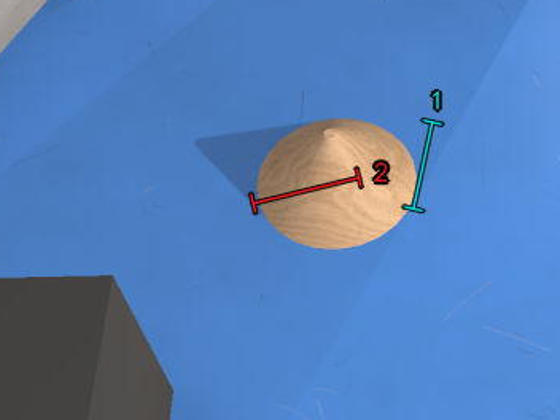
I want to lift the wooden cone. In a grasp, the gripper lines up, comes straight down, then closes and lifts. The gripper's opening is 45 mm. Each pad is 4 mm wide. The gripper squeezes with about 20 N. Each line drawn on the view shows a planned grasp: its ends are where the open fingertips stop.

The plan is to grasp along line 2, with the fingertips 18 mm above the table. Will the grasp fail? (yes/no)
yes
